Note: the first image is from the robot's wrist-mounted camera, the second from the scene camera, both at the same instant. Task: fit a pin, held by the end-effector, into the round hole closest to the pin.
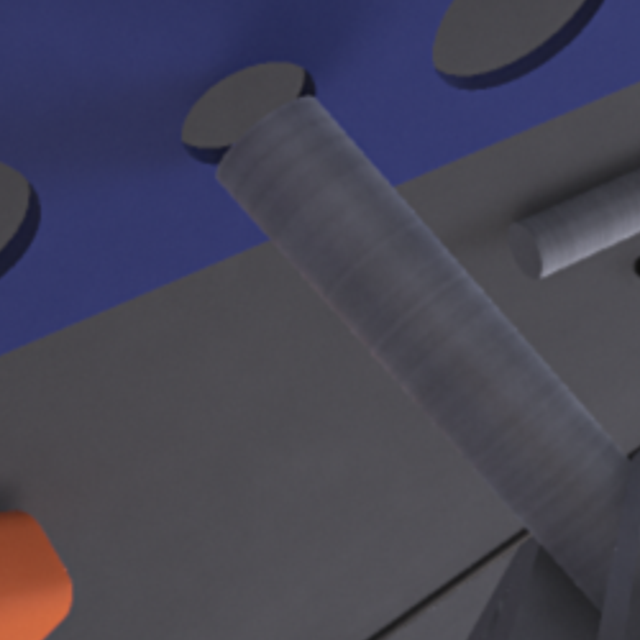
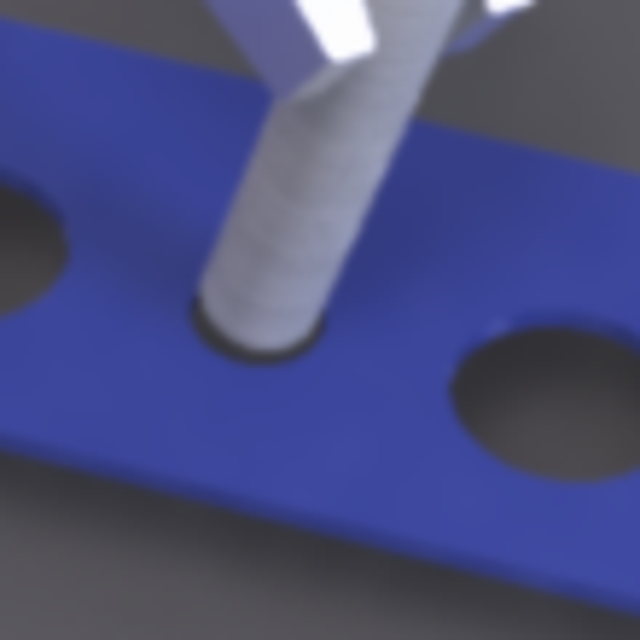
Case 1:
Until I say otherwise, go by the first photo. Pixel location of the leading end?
[267, 140]
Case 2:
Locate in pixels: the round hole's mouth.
[250, 115]
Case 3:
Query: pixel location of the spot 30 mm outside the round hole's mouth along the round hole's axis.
[459, 426]
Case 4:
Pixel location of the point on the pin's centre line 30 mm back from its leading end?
[524, 432]
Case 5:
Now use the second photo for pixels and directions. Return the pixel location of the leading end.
[260, 296]
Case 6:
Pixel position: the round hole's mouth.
[257, 316]
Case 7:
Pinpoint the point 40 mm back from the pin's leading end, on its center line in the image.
[374, 32]
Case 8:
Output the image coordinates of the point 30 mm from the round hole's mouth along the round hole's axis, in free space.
[285, 47]
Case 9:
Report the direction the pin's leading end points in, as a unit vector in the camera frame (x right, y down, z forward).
[-0.22, 0.50, 0.84]
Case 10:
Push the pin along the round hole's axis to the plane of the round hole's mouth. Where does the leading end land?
[258, 317]
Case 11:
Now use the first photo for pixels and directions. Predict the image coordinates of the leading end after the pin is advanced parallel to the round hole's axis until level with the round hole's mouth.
[251, 115]
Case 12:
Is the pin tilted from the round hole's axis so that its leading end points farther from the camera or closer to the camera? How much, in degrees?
Closer, 14°
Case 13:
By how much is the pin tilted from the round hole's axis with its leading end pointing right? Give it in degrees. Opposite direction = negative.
-8
